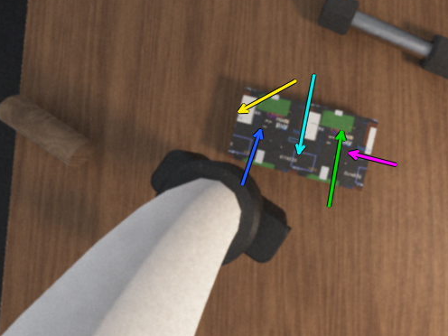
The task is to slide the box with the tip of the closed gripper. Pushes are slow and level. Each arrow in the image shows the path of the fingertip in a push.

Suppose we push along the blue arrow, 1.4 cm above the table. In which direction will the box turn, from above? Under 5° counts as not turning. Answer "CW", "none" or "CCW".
CW
